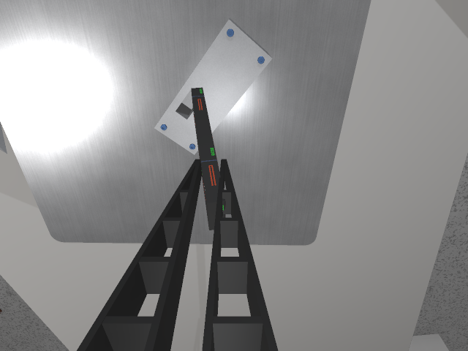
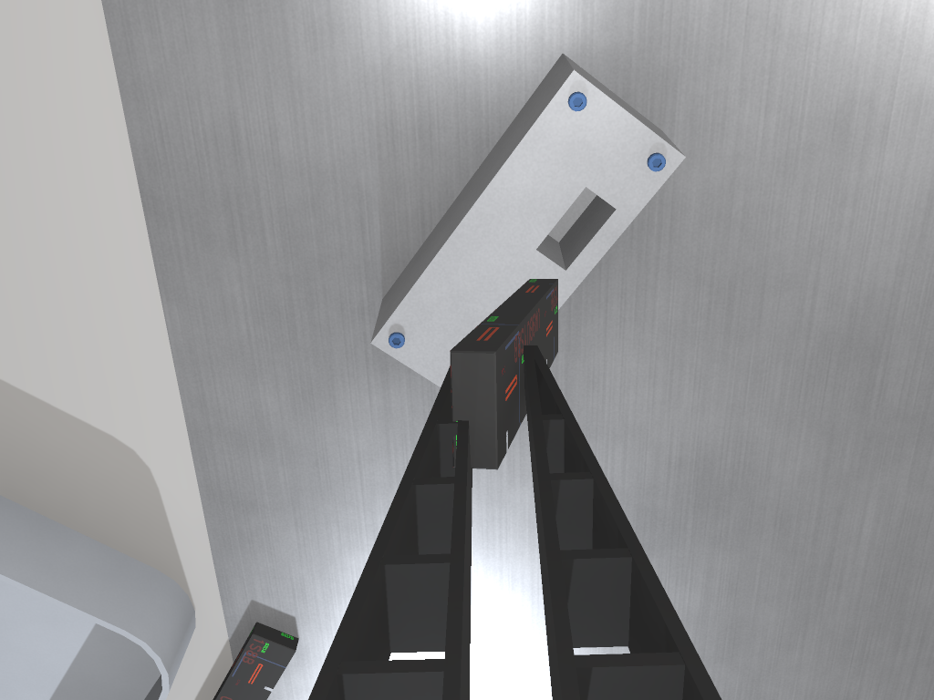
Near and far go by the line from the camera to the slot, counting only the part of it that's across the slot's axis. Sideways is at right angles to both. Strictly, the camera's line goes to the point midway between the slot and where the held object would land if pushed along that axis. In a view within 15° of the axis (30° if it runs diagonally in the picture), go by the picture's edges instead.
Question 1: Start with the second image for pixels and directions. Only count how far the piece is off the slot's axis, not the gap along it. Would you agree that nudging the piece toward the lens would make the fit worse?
No
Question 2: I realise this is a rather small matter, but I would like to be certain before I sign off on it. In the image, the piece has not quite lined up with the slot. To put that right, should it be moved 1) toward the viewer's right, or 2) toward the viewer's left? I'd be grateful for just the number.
1
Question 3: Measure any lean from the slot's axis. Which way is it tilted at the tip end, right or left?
right
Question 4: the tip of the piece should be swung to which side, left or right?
left
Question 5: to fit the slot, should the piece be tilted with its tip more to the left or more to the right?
left
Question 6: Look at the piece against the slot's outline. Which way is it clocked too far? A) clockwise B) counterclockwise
B
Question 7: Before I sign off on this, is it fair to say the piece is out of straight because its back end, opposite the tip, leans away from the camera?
No
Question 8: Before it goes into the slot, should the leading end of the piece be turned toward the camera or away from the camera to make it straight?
toward
